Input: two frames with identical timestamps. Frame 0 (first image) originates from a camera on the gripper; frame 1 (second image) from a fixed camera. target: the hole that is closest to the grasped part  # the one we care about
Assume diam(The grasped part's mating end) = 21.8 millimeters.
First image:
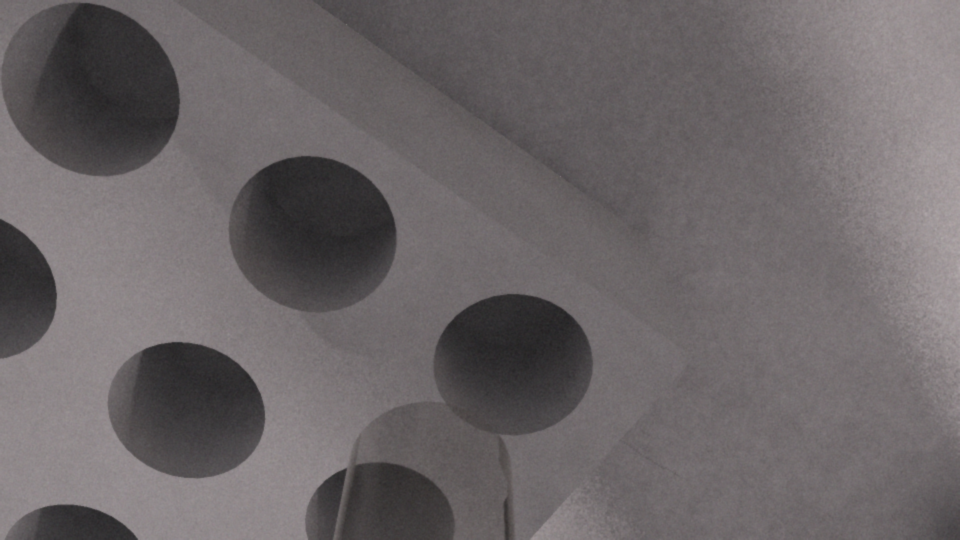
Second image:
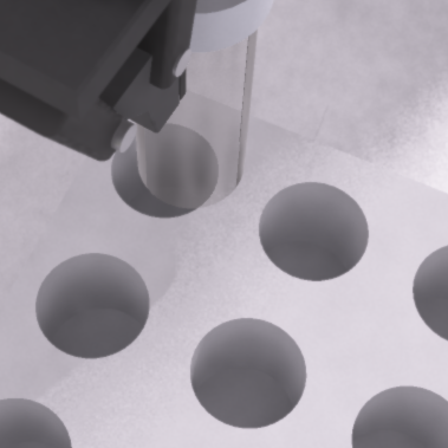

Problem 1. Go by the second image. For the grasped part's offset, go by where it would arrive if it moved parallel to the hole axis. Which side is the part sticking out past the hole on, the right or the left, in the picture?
right
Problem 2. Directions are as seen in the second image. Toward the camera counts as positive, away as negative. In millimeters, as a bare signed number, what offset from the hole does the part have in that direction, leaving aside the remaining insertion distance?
10.8
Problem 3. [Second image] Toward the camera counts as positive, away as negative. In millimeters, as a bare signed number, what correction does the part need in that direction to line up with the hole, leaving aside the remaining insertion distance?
-10.8
